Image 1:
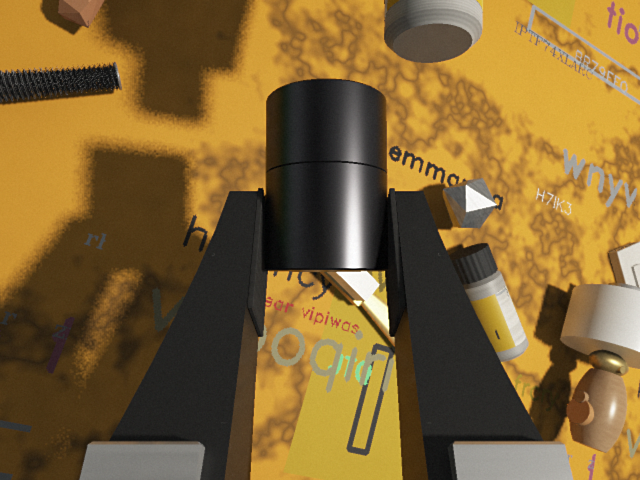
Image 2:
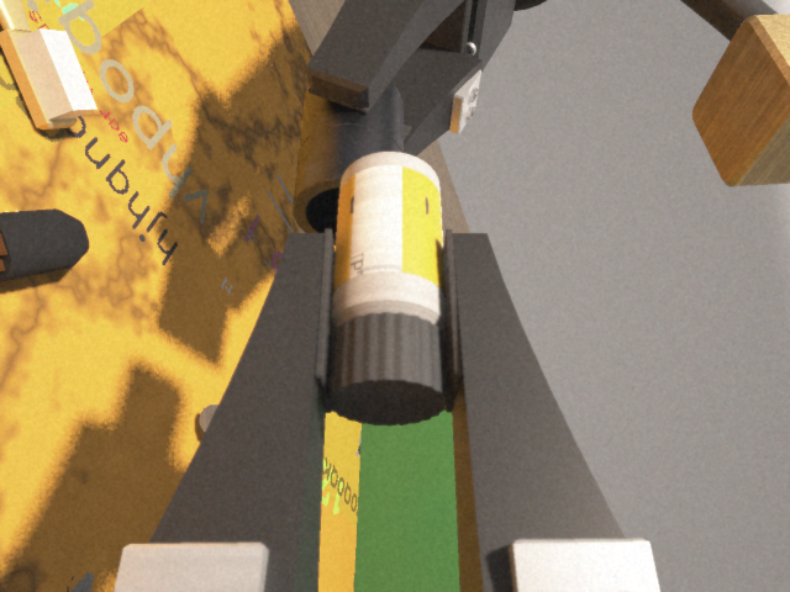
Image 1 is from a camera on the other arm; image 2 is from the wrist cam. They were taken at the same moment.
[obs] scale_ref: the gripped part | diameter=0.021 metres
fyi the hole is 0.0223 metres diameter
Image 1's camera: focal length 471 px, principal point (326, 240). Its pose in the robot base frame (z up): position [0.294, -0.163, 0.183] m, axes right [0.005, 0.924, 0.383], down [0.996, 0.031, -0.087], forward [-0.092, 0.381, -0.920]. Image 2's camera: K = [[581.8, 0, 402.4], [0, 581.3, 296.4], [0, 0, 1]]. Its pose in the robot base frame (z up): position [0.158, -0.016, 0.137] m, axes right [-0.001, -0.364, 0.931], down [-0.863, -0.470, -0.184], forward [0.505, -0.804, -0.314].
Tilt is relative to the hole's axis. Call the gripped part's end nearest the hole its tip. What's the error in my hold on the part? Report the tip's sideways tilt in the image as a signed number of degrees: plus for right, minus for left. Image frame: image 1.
-2°

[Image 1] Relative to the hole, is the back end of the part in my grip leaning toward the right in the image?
Yes

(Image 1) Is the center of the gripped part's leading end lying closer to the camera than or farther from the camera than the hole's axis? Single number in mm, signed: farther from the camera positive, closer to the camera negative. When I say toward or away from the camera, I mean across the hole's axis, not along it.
-7.8

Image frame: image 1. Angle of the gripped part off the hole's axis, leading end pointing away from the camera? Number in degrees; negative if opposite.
-1

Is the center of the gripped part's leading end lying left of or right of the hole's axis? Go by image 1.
Right

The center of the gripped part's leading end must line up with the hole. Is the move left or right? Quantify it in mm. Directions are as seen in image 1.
Left, 24.1 mm
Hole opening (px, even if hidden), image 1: (326, 102)
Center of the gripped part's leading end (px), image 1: (431, 44)
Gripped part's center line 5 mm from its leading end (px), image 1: (432, 23)
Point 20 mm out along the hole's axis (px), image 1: (326, 22)
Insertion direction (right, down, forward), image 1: [0.00, 1.00, -0.08]
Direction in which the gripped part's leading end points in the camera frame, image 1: [-0.04, 1.00, -0.09]
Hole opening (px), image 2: (349, 216)
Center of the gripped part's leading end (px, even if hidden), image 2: (390, 182)
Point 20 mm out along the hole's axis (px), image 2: (346, 282)
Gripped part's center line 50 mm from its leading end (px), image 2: (387, 400)
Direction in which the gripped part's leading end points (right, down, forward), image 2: [0.00, -0.84, 0.54]
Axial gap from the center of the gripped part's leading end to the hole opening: 9.1 mm
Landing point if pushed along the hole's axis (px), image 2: (390, 150)
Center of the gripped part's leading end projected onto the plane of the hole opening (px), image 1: (432, 85)

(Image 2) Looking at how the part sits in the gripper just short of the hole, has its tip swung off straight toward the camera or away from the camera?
Its tip has swung 2° away from the camera.

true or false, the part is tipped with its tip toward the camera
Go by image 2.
false
